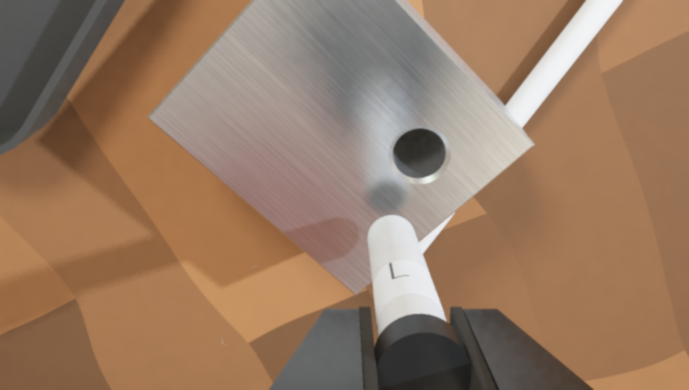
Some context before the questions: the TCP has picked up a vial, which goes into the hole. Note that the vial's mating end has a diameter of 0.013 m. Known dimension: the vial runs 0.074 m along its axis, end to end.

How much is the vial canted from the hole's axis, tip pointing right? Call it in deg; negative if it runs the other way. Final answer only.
-3

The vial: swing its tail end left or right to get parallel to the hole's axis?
left

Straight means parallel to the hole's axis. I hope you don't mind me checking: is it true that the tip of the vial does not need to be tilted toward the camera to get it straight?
No

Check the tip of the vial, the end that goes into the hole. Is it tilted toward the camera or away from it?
Away from it

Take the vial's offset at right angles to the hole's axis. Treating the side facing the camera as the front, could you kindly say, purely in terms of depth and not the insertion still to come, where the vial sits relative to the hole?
Behind it

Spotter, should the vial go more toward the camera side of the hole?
Yes

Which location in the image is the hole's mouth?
(419, 155)

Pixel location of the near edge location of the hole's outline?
(415, 130)

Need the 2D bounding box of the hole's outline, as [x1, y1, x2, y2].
[392, 130, 446, 179]

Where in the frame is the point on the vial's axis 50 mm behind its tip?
(409, 314)

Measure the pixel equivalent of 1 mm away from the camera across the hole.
3.3

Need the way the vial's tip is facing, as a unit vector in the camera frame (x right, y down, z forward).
[0.00, -0.24, 0.97]

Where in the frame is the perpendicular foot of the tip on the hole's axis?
(424, 172)

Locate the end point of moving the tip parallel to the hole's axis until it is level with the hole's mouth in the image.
(388, 217)

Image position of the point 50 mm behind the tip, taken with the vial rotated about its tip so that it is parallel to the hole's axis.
(404, 352)
